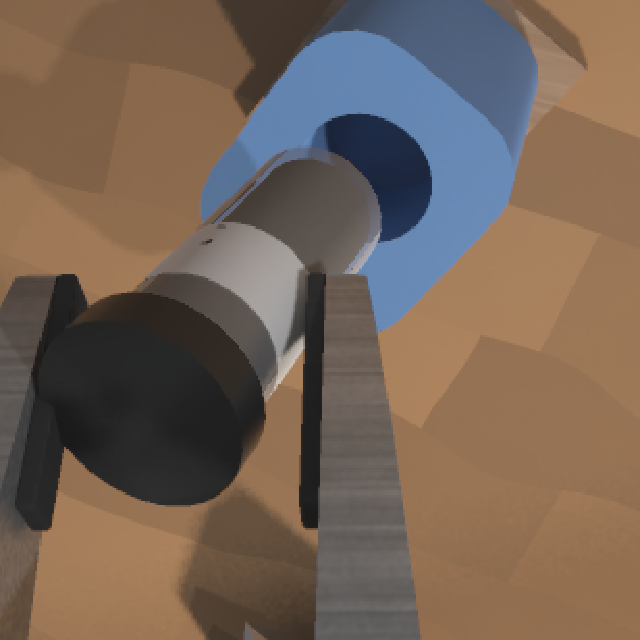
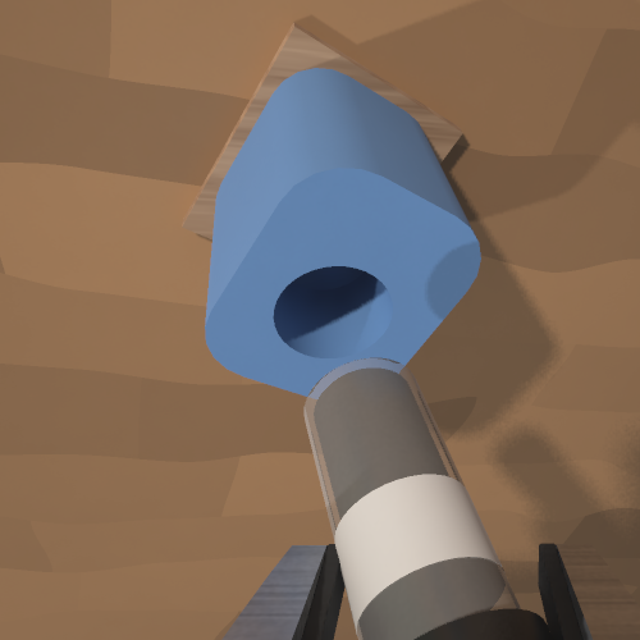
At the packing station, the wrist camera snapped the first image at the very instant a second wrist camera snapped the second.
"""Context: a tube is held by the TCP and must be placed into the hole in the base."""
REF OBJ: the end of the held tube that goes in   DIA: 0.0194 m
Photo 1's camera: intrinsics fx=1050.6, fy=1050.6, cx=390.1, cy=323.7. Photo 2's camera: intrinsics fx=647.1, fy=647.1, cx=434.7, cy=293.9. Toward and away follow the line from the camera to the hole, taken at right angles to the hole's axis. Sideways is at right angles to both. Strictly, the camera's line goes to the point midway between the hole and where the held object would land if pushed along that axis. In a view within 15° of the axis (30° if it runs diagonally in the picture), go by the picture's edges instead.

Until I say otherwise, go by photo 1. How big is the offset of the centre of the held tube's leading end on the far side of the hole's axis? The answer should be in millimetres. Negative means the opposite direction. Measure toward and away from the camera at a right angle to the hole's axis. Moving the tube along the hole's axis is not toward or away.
-2.0

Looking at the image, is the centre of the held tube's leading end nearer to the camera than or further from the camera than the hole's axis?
Nearer

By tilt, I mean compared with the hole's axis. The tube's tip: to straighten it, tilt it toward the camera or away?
Away, by 4°.

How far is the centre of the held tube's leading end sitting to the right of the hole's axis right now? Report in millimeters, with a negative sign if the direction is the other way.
-3.6

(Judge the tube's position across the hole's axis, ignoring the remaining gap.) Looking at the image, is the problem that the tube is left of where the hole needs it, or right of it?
It's left of it.

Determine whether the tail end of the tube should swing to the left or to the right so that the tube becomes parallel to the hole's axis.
Right

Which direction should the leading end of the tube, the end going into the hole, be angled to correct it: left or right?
left

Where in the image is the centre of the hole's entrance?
(363, 180)

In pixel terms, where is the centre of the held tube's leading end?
(319, 208)

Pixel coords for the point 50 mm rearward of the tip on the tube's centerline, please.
(142, 413)

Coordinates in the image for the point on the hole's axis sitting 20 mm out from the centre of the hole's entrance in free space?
(332, 236)

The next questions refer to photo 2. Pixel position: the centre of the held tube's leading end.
(361, 398)

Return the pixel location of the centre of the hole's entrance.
(334, 314)

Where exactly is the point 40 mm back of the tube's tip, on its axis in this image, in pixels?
(440, 627)

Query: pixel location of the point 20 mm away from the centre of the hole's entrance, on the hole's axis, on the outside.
(346, 392)

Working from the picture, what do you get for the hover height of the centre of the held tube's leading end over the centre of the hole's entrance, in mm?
18.6 mm

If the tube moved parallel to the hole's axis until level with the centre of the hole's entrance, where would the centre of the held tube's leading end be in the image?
(348, 327)

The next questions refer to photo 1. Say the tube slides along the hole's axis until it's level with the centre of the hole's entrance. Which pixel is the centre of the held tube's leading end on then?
(349, 158)

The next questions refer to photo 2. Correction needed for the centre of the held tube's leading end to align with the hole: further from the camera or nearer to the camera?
Nearer

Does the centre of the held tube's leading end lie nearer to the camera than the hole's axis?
No
